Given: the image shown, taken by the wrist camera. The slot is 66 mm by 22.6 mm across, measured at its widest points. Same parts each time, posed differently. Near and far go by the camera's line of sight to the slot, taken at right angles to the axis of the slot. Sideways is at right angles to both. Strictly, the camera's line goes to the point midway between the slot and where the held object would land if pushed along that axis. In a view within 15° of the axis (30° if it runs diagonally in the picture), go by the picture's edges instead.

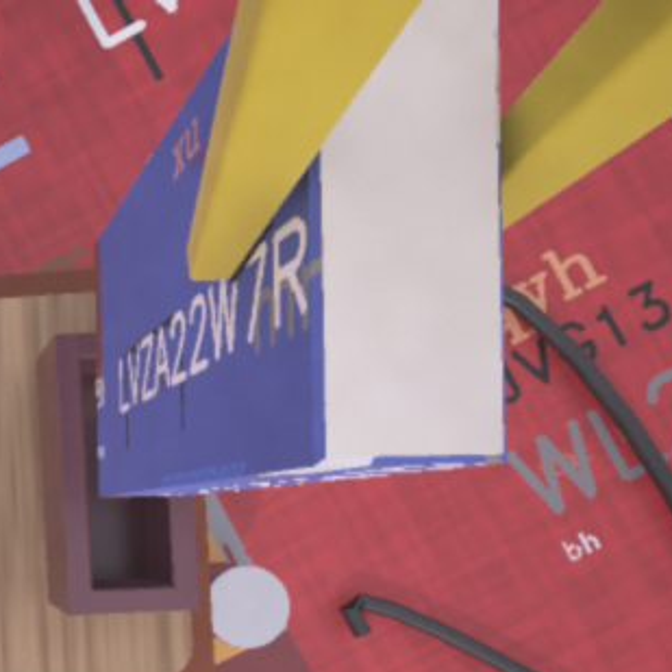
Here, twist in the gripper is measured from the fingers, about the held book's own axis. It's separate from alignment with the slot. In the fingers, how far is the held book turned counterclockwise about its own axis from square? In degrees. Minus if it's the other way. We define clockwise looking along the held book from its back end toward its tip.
0

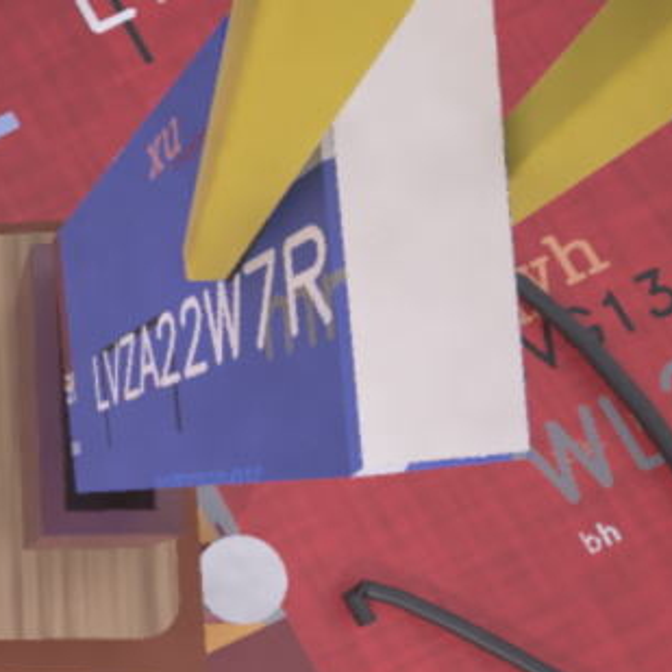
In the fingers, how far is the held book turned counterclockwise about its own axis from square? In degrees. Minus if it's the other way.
+5

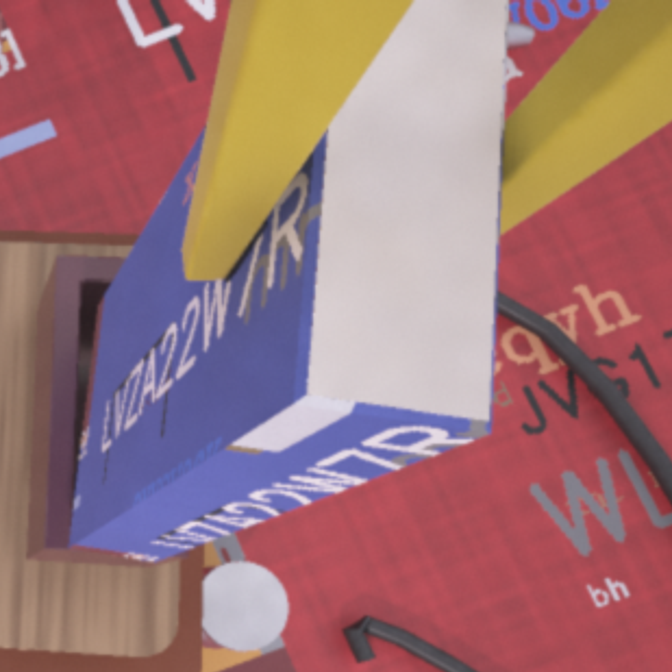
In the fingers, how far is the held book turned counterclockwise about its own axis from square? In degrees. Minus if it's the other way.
-10

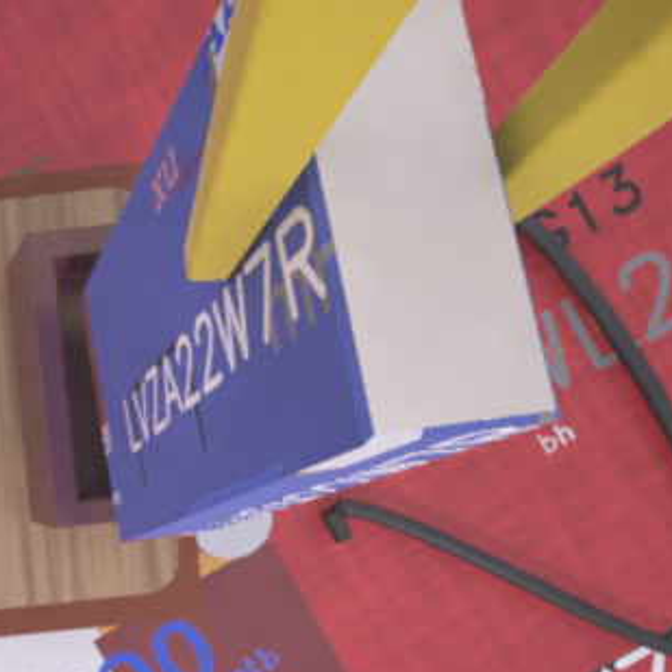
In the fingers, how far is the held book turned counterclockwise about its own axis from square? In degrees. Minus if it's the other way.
+7

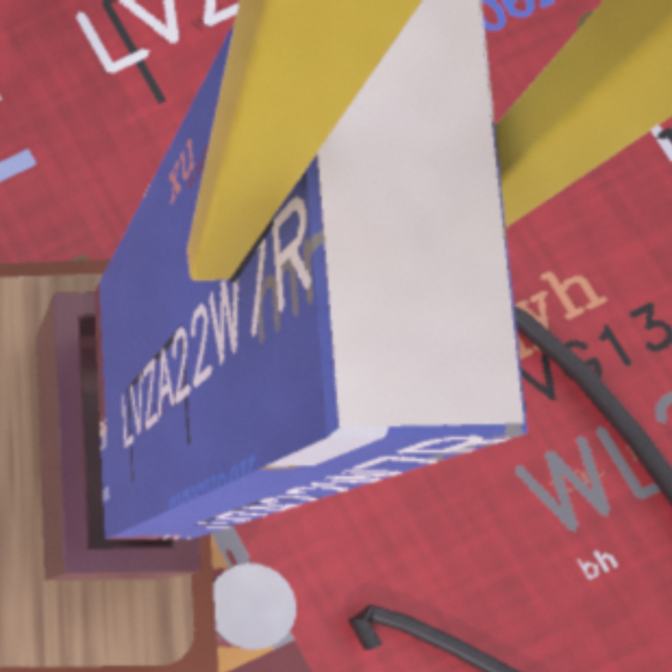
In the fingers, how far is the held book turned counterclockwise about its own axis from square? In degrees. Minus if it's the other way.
0

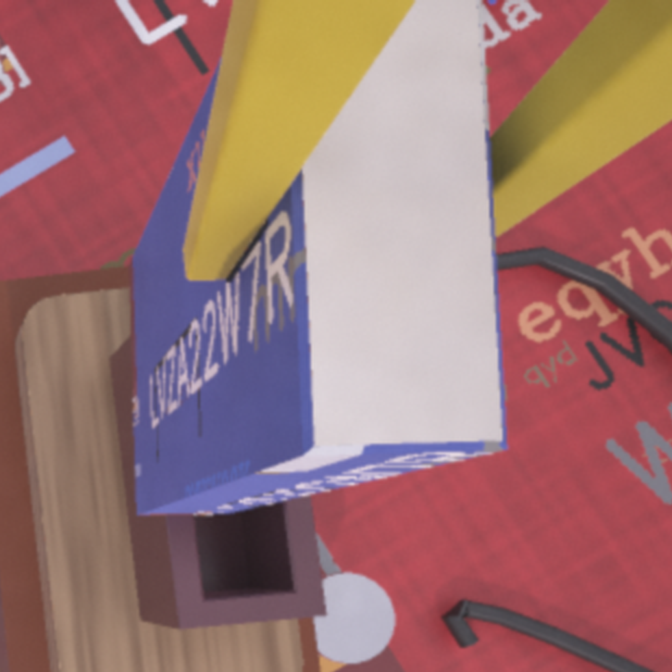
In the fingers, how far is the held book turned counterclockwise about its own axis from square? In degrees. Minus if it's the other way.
0
